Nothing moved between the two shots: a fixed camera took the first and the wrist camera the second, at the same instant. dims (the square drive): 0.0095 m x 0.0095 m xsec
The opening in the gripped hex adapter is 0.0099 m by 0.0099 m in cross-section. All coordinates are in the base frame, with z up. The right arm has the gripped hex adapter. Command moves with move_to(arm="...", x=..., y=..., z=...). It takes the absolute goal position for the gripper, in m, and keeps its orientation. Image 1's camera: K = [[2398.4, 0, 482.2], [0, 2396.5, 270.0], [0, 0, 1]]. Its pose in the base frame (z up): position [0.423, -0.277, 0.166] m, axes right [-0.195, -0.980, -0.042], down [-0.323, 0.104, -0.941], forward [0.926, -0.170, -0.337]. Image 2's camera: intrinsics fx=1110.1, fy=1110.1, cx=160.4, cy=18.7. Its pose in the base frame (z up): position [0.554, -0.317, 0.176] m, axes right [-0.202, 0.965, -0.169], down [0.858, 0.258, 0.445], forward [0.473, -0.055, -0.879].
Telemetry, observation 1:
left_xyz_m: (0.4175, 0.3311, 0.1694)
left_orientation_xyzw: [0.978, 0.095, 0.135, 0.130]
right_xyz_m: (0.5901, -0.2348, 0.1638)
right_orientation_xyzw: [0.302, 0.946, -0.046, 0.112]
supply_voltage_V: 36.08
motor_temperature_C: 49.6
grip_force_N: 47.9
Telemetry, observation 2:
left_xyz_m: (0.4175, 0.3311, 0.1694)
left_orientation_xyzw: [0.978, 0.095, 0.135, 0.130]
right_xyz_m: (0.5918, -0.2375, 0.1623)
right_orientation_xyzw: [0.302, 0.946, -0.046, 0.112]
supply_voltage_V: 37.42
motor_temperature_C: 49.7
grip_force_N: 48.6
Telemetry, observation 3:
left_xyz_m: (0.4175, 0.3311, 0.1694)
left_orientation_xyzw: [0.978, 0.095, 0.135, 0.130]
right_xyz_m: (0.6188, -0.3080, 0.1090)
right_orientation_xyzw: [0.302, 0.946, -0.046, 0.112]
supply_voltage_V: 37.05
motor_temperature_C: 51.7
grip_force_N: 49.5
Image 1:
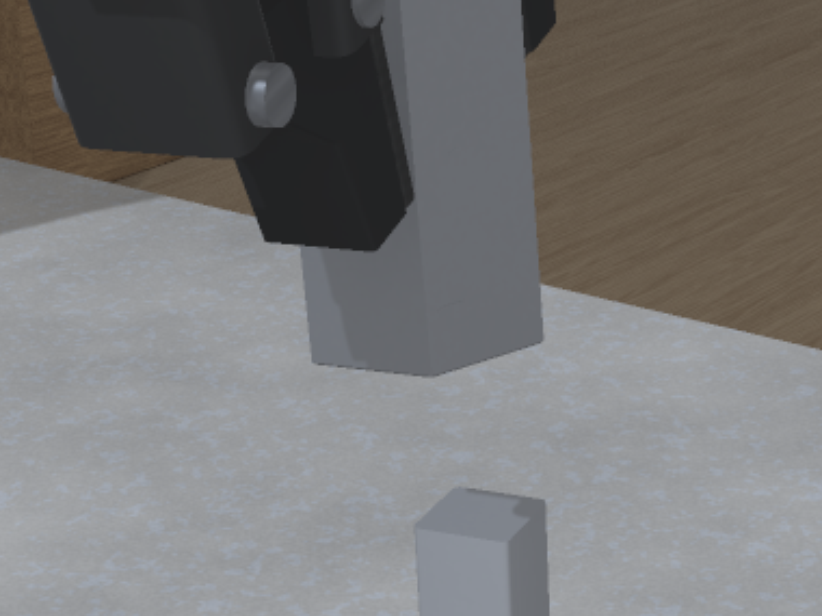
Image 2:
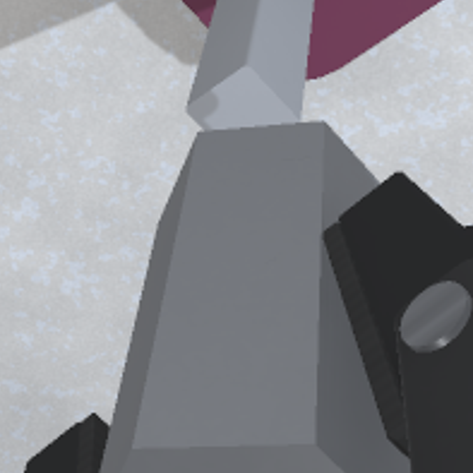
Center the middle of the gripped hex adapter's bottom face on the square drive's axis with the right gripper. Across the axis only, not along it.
move_to(arm="right", x=0.6218, y=-0.3127, z=0.1090)

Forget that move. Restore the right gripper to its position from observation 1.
move_to(arm="right", x=0.5901, y=-0.2348, z=0.1638)

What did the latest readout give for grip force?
49.5 N
